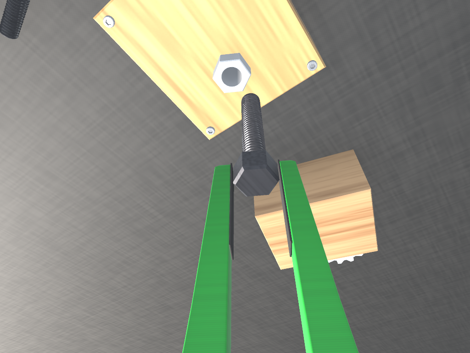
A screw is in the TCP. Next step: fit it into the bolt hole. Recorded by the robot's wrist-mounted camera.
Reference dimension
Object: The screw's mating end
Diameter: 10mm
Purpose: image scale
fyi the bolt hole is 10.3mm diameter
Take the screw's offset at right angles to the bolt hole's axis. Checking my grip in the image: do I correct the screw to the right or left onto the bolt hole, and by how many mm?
Left, 9.2 mm
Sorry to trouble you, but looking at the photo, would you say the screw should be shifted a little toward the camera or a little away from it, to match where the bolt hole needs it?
toward
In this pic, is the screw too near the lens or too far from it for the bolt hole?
Too far
